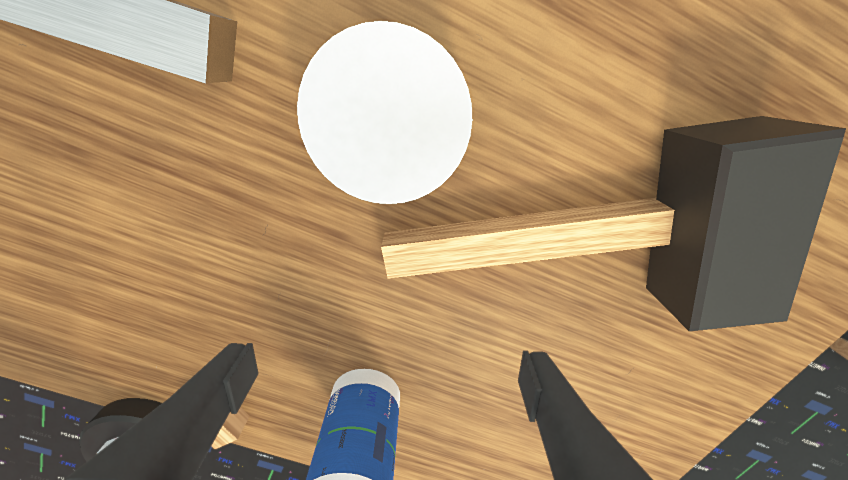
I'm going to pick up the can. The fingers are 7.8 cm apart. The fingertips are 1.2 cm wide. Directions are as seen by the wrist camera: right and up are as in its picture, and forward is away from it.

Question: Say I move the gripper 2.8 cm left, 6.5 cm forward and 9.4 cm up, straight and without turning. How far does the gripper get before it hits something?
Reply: All the way

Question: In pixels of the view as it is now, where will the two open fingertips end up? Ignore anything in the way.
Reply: [258, 112] and [425, 117]
